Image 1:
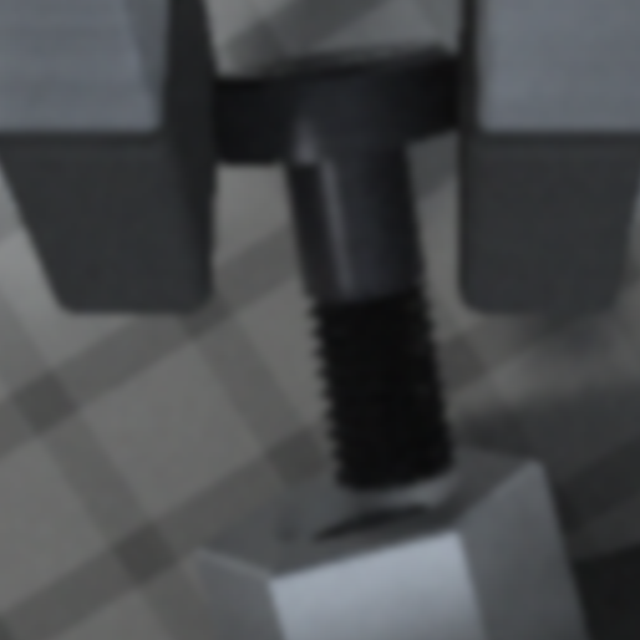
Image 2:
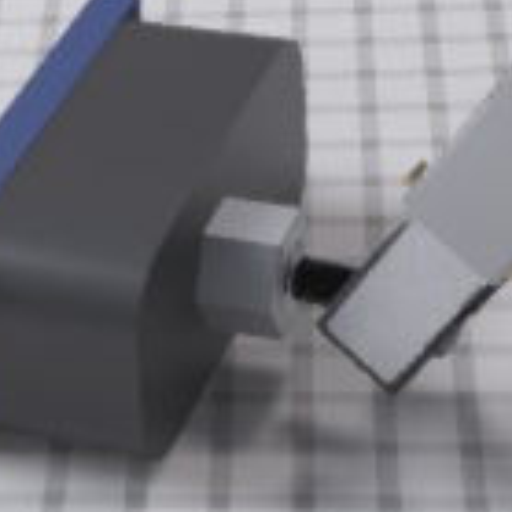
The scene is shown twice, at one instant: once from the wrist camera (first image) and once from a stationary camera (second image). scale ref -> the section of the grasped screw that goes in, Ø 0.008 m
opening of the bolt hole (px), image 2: [293, 275]
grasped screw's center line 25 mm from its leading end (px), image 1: [332, 76]
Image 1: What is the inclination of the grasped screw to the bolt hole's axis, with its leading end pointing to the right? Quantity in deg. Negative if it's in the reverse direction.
-6.0
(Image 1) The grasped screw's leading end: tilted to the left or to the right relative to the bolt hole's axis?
left
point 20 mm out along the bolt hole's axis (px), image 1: [280, 198]
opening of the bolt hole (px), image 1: [365, 503]
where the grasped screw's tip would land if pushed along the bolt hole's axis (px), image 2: [289, 276]
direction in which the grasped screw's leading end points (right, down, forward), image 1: [0.15, 0.98, 0.12]
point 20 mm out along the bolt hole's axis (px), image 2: [414, 295]
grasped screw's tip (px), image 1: [396, 474]
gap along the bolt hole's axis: 1.7 mm
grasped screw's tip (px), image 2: [299, 277]
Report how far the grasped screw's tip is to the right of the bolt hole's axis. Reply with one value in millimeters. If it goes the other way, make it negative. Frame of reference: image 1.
2.3
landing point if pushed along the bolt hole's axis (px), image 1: [403, 500]
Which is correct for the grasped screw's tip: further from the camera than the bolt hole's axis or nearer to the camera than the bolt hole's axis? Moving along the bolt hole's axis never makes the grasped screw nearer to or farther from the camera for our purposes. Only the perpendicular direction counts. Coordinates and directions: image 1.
nearer
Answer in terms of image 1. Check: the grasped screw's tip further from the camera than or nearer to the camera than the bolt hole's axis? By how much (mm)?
nearer, 1.8 mm
